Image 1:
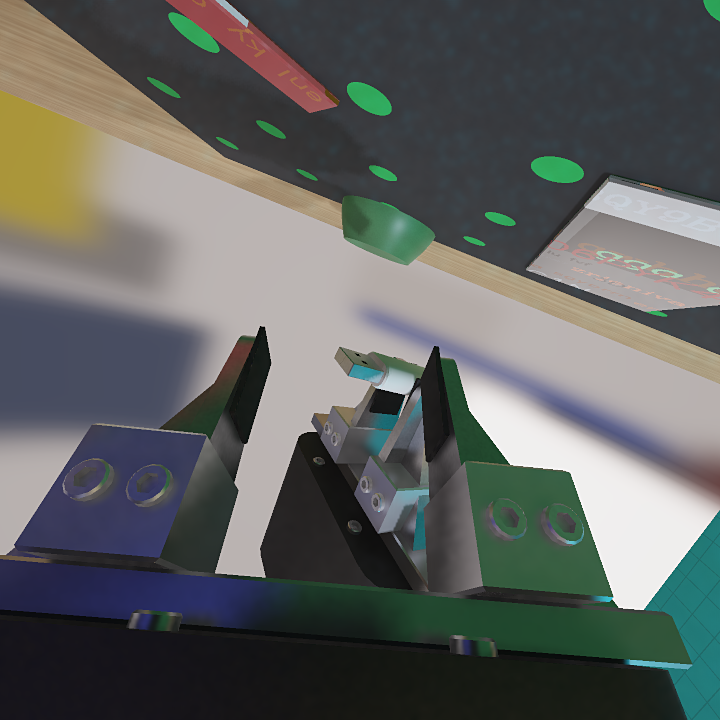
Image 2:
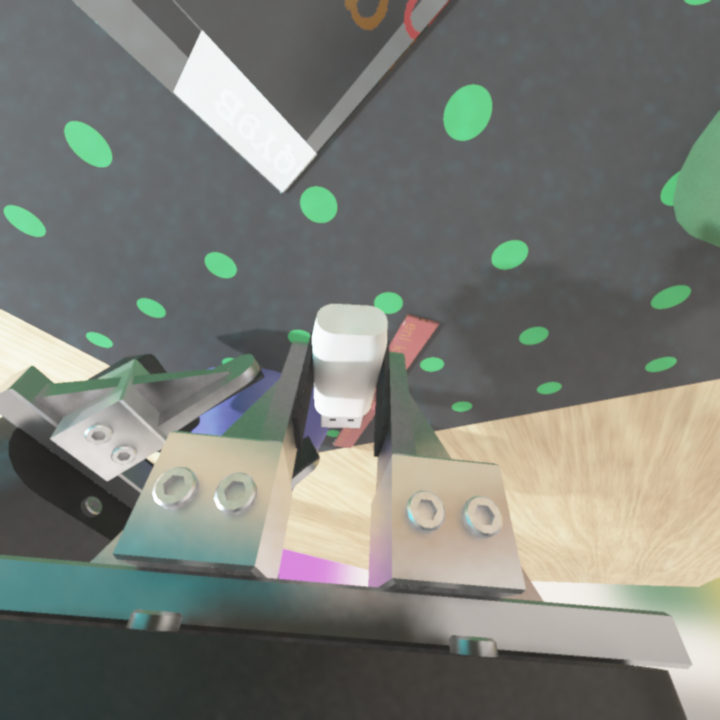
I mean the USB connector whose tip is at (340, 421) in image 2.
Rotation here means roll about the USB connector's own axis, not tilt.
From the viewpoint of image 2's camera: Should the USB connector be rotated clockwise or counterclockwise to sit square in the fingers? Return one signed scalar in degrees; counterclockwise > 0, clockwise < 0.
-5.0

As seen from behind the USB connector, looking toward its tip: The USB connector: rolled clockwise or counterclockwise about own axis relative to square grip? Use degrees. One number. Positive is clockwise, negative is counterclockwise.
-5.0

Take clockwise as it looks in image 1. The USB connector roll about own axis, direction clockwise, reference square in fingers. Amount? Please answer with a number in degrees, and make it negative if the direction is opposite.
5.0
